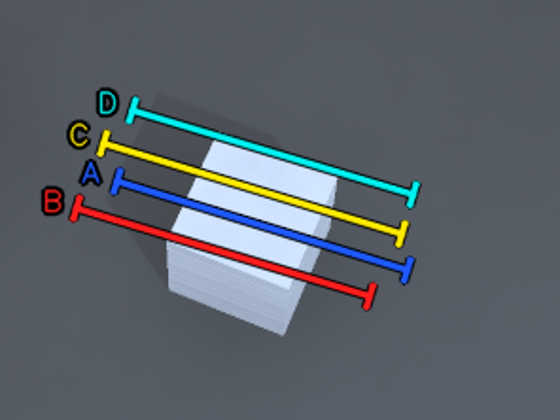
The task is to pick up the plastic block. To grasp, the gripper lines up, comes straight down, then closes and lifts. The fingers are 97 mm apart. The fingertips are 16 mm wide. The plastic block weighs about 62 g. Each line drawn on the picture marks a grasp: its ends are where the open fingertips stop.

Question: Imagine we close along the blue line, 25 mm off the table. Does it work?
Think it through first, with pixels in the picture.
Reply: Open fingertips: (117, 181) and (407, 270)
Way in: clear.
The fingers overlap it by 17 mm from their tips.
Width at the pads: 41 mm
Once gripped, the pads press on it head-on.
Weight: about 62 g
Center of mass: (251, 234), 2 mm horizontally from the middle of where it's gripped
The pads can hold that.
Answer: Yes.
